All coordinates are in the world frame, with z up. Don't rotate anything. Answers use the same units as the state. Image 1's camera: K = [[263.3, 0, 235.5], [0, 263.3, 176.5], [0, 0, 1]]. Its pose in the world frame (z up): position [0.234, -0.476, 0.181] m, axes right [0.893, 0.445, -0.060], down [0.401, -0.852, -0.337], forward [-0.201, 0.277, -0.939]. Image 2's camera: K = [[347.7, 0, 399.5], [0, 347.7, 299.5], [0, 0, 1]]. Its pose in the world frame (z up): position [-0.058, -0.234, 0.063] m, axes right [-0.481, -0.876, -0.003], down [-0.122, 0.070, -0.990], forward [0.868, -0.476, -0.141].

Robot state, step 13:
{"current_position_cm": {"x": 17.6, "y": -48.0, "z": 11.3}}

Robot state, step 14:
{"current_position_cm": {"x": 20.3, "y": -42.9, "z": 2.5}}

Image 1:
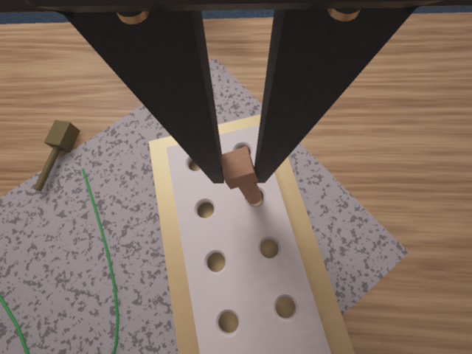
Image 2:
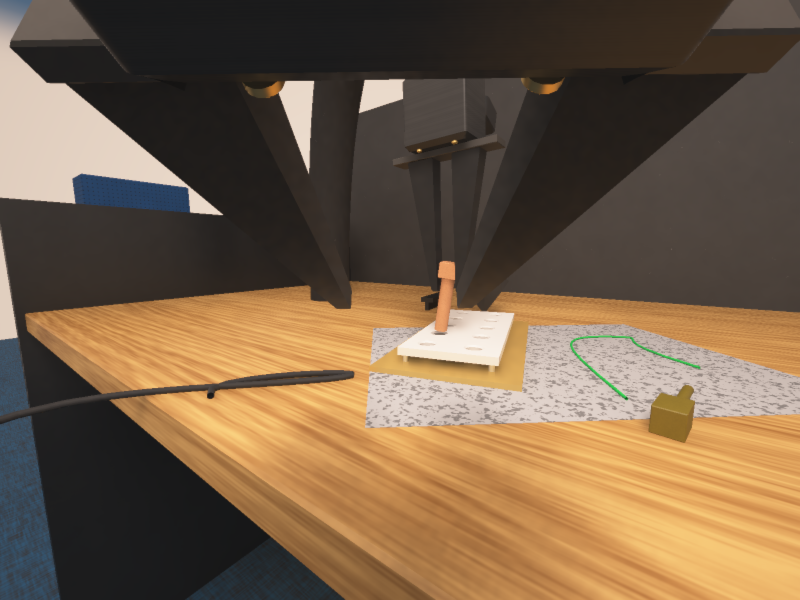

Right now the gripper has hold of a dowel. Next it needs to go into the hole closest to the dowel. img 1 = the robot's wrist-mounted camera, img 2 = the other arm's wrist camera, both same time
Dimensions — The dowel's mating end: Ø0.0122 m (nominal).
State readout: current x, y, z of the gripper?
{"x": 20.3, "y": -42.9, "z": 2.5}

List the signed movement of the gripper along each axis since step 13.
{"x": 2.7, "y": 5.1, "z": -8.8}

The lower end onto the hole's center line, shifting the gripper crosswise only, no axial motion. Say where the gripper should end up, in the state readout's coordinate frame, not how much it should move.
{"x": 20.4, "y": -42.8, "z": 2.5}
